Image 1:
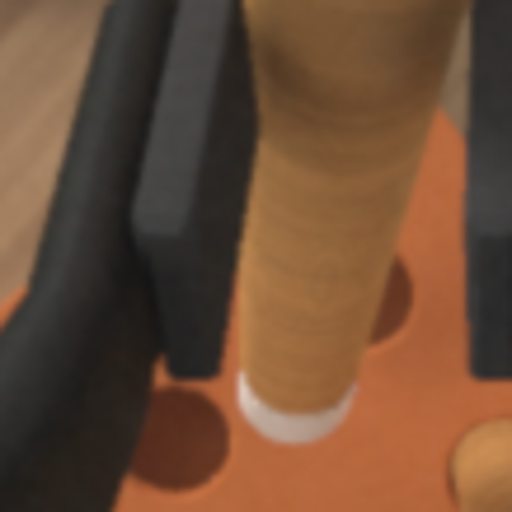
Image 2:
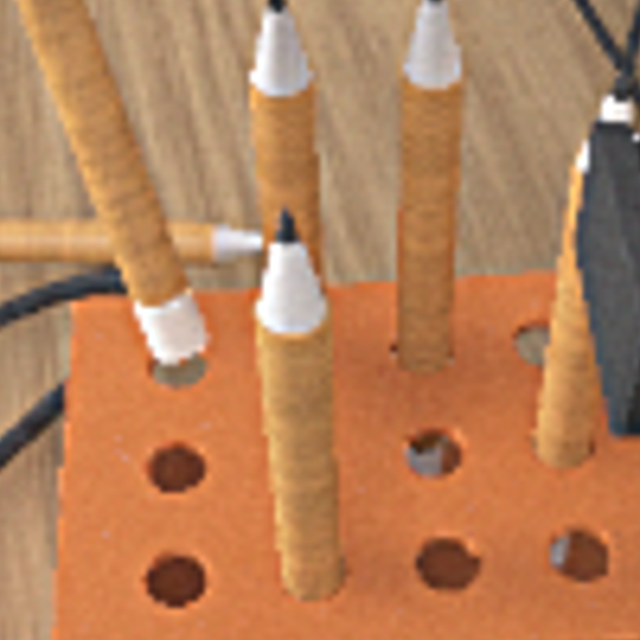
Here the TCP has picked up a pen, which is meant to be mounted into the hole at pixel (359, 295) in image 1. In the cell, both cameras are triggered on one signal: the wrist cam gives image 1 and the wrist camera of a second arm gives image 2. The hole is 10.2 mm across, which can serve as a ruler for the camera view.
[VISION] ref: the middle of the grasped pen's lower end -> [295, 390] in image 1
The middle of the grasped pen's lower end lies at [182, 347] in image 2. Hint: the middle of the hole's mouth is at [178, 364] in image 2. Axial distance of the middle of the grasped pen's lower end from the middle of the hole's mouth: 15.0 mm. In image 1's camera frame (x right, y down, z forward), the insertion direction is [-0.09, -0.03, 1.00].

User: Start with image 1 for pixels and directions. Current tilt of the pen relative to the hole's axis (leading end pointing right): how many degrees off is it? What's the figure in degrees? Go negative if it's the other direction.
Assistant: -5
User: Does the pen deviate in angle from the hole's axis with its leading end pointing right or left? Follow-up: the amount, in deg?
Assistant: left, 5°
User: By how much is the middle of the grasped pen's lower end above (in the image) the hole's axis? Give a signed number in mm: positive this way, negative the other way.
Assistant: -7.0
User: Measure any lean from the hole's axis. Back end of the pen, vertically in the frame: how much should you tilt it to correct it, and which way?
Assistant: 19°, down
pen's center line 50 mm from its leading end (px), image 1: [322, 210]
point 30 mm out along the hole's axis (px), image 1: [352, 322]
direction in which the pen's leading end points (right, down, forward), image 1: [-0.16, 0.30, 0.94]
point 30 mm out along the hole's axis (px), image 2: [158, 250]
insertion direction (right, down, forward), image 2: [0.03, 0.64, 0.77]
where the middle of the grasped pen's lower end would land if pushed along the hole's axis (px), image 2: [191, 401]
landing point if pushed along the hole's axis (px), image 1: [303, 371]
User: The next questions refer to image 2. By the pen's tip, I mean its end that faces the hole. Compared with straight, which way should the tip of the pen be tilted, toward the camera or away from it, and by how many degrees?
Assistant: Away from the camera, 17°
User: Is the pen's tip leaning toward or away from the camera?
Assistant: It's leaning toward the camera.
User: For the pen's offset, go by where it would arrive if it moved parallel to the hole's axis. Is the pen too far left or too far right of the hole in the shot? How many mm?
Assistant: Right, 1.0 mm
